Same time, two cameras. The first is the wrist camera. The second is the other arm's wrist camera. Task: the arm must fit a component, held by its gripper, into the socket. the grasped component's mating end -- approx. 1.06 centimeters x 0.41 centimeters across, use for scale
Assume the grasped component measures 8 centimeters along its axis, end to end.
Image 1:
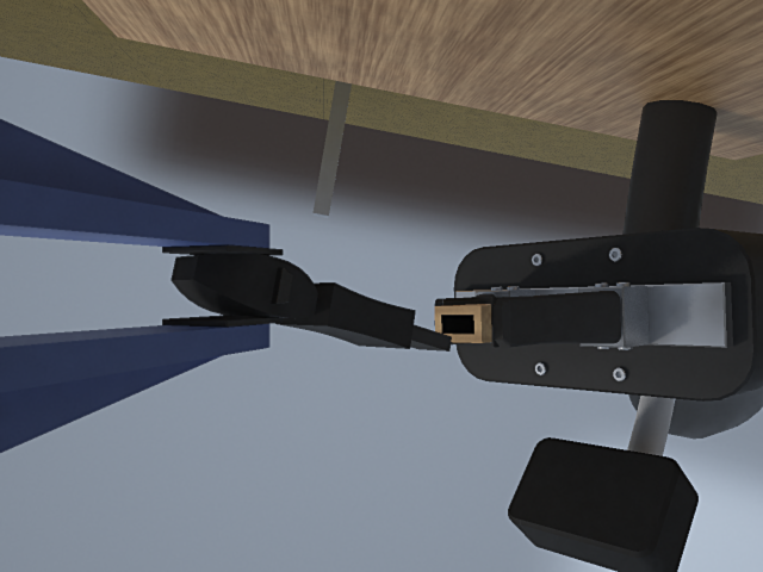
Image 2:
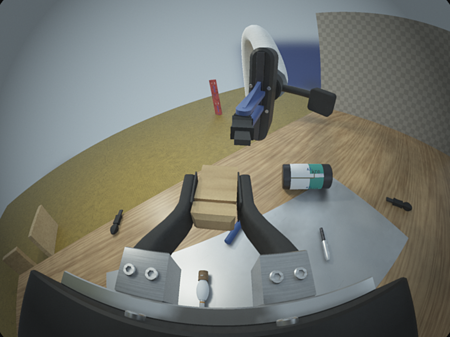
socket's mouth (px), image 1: (457, 324)
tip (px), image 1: (436, 343)
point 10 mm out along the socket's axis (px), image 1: (437, 325)
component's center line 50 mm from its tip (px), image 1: (301, 303)
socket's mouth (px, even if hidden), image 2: (220, 173)
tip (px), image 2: (242, 142)
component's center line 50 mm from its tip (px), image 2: (241, 125)
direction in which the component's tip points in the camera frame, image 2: [-0.08, 0.46, -0.89]
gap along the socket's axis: 25.4 mm
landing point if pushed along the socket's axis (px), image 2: (242, 169)
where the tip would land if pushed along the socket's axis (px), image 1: (488, 337)
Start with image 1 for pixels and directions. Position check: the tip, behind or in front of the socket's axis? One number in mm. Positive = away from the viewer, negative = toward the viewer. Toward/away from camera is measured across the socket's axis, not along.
-11.0
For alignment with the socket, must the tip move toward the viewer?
no
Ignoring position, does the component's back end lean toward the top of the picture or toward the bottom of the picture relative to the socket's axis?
up
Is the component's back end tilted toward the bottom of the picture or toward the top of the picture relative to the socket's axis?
up
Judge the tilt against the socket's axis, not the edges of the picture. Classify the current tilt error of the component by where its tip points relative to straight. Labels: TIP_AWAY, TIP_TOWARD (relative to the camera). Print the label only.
TIP_AWAY
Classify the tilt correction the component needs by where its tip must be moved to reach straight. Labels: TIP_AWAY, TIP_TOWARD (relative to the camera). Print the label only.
TIP_TOWARD
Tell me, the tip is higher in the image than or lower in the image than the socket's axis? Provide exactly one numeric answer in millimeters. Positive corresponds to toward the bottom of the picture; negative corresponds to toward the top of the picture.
5.0
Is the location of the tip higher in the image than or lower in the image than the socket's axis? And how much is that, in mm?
lower, 5.0 mm
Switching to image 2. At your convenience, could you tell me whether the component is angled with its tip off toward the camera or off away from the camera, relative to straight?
Toward
